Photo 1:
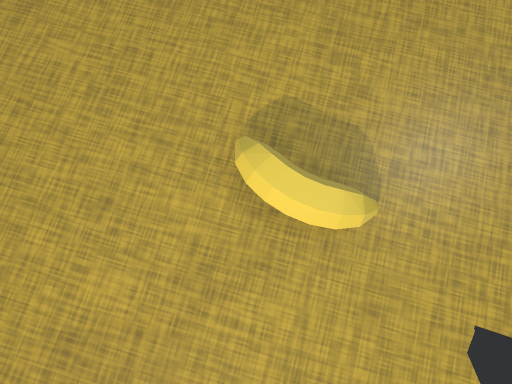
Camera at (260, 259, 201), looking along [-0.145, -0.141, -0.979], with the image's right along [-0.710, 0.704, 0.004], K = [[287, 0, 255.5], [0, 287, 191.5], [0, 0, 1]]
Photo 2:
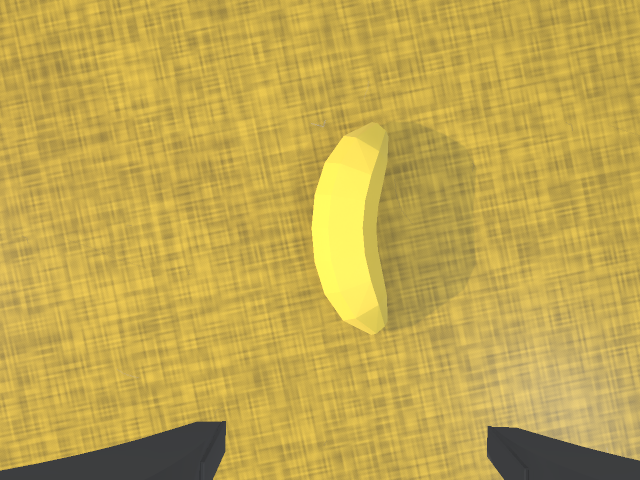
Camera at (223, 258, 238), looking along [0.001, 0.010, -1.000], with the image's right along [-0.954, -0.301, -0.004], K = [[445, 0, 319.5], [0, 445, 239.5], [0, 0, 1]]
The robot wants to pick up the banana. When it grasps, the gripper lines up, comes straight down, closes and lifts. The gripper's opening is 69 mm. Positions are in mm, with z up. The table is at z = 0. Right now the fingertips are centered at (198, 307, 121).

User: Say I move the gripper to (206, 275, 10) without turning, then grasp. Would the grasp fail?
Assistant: No

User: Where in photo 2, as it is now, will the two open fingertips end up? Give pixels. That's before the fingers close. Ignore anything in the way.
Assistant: (277, 276) and (412, 278)

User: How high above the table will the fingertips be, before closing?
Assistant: 10 mm

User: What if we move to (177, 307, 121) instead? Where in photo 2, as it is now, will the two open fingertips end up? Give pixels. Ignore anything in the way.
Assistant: (303, 460) and (566, 465)

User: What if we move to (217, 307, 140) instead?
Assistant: (125, 449) and (437, 455)

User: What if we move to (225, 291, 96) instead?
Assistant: (176, 331) and (393, 335)
